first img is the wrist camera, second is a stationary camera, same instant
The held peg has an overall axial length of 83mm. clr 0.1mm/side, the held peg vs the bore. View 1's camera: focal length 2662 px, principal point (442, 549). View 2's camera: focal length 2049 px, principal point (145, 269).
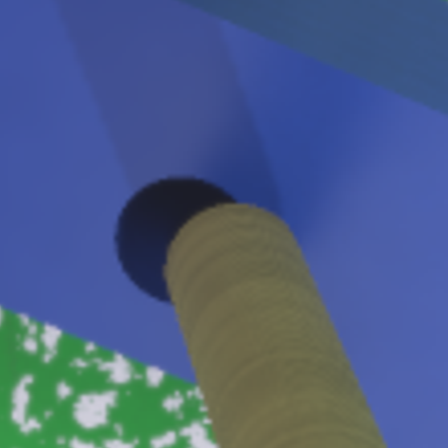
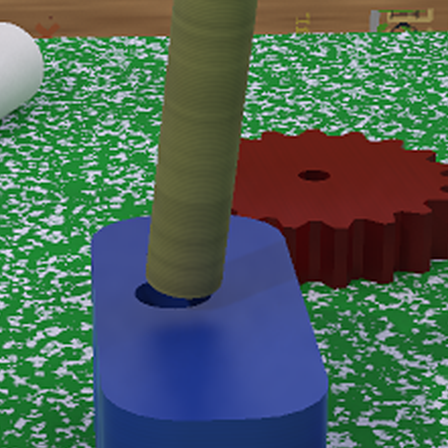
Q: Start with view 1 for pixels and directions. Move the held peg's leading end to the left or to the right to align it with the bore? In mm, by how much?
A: Left, 4.0 mm
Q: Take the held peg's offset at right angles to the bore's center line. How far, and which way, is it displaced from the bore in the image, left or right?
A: 4.0 mm right
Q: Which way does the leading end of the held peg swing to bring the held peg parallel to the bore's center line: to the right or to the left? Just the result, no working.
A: Right
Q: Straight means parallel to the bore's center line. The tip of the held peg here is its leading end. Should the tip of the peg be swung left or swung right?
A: It should be swung right.
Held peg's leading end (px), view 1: (234, 268)
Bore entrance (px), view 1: (184, 242)
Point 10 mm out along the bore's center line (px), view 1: (172, 295)
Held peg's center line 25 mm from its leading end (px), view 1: (288, 413)
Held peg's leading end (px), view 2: (183, 276)
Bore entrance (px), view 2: (173, 293)
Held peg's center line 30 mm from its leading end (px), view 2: (207, 72)
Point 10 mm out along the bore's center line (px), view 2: (172, 222)
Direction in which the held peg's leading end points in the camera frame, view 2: [-0.09, 0.84, 0.54]
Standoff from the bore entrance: 3.9 mm
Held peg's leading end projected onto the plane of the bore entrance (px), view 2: (183, 304)
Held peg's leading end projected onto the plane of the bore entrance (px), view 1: (237, 248)
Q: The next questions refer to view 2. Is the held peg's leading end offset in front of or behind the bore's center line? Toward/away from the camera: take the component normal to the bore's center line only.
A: In front
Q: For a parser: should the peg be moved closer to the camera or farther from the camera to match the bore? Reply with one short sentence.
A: It should be moved farther from the camera.
